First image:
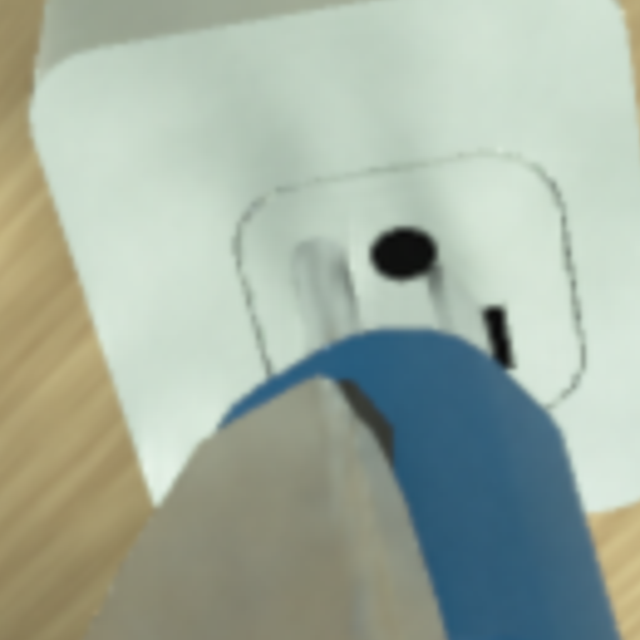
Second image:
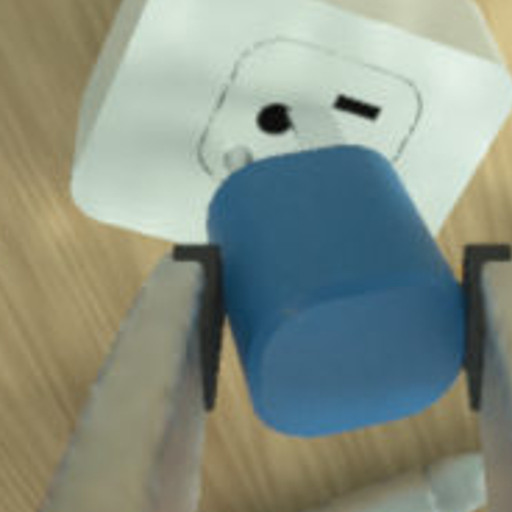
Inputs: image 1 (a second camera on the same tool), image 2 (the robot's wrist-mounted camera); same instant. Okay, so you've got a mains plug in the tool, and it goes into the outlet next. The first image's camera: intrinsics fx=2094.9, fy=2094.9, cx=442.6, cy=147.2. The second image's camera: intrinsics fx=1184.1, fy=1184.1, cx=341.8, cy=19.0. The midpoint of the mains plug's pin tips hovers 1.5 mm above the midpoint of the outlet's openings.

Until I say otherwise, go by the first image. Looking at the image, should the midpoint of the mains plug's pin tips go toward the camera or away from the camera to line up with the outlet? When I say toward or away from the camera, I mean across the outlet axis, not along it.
Away
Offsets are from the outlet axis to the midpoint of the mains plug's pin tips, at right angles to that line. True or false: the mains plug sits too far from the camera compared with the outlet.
False
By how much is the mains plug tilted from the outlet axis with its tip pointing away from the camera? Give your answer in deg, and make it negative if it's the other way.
-7
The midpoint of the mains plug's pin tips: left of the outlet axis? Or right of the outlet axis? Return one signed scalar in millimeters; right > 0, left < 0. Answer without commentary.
-4.8
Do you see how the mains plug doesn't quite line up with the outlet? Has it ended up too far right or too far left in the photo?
It's ended up too far left.
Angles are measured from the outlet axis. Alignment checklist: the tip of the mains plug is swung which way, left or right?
left
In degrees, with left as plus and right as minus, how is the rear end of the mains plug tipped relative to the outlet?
-5°
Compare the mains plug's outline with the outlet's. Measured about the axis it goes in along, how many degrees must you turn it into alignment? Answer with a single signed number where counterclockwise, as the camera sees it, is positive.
-25 degrees
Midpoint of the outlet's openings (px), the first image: (414, 306)
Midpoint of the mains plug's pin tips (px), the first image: (357, 289)
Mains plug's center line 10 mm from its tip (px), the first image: (374, 376)
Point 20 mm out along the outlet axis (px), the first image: (431, 466)
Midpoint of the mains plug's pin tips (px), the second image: (275, 150)
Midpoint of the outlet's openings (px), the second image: (310, 130)
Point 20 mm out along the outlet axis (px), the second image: (324, 210)
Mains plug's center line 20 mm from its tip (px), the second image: (308, 228)
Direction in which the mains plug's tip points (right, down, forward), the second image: [-0.28, -0.45, 0.85]
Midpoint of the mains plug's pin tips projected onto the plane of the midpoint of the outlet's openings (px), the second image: (274, 144)
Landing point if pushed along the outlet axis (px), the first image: (356, 278)
